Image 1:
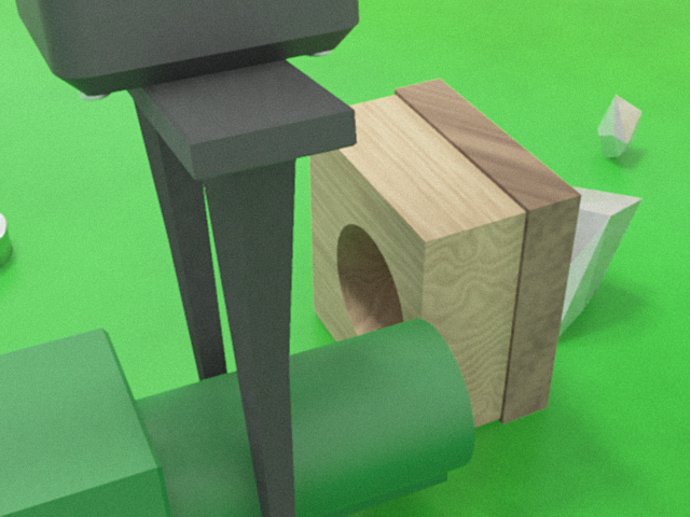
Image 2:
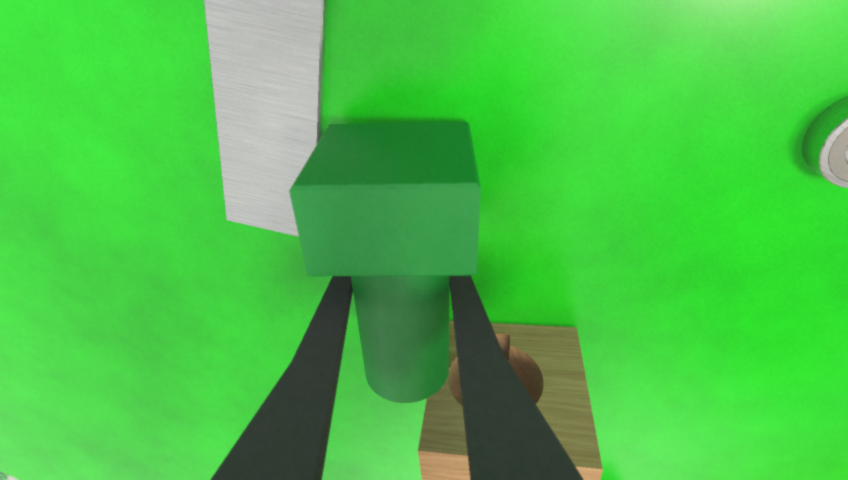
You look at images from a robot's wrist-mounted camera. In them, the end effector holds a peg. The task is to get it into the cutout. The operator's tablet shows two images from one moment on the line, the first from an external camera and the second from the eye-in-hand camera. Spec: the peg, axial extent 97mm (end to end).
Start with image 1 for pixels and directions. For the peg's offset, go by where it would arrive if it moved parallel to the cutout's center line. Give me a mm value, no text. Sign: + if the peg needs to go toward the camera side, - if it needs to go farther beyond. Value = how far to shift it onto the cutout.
-24.5
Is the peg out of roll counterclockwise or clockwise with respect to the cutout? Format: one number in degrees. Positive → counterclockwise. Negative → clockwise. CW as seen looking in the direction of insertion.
7
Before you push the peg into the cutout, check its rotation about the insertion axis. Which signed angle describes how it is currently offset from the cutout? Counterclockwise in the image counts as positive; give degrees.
+7°
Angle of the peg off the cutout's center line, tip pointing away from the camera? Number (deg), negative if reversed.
-2
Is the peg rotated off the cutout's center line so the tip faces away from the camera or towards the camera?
towards
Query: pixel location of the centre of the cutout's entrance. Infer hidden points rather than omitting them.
(368, 296)
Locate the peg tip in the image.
(437, 392)
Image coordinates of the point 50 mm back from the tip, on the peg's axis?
(229, 458)
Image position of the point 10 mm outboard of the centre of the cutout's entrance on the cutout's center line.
(333, 307)
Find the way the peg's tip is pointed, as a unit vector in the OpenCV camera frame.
[0.92, -0.24, 0.31]
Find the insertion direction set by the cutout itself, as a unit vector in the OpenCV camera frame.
[0.90, -0.26, 0.35]
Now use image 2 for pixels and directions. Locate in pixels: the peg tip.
(407, 367)
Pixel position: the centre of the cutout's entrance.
(495, 377)
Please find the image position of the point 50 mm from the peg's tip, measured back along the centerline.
(400, 272)
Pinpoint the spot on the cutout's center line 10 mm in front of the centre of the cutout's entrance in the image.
(495, 360)
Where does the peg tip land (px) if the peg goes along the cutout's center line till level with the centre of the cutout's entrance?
(407, 368)
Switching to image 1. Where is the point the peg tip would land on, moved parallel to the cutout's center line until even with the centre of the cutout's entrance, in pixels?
(440, 391)
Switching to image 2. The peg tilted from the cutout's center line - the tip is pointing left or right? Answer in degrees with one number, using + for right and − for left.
-3
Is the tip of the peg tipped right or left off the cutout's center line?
left
